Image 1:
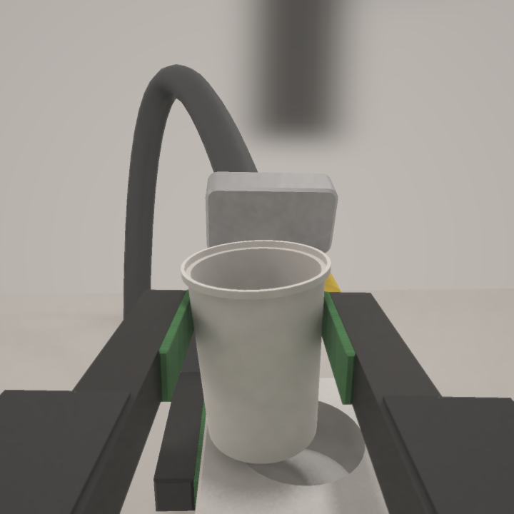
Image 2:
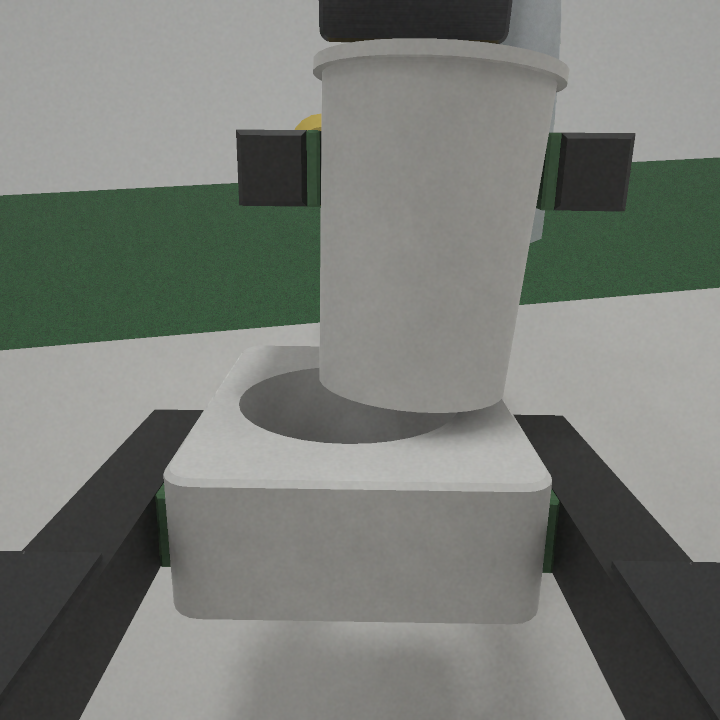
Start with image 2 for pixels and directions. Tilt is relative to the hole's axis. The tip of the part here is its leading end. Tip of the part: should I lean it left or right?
Right.
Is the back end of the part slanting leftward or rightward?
It slants rightward.
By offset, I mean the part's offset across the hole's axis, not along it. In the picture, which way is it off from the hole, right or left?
right
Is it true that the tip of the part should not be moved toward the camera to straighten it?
Yes
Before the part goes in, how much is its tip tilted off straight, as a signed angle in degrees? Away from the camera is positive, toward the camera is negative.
-2.1°
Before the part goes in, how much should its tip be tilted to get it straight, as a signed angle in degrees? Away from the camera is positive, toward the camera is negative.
+2.1°
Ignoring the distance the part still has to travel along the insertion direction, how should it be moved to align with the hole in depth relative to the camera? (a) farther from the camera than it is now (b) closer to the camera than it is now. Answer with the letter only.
a
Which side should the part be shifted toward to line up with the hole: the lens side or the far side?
the far side
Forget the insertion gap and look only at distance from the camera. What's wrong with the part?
Too close to the camera.
